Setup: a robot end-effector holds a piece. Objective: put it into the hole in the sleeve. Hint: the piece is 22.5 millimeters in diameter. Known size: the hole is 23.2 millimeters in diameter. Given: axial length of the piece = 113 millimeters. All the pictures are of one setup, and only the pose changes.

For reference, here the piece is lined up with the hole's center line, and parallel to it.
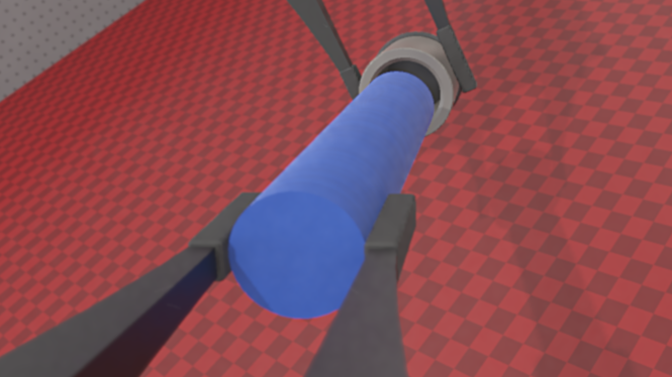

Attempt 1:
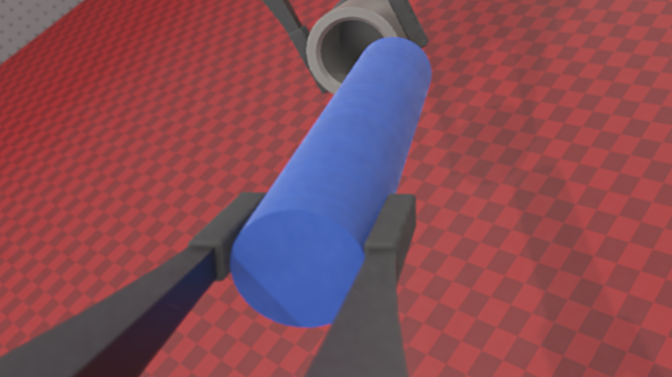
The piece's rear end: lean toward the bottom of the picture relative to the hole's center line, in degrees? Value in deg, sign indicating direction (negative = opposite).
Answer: 4
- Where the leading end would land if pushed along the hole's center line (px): (404, 57)
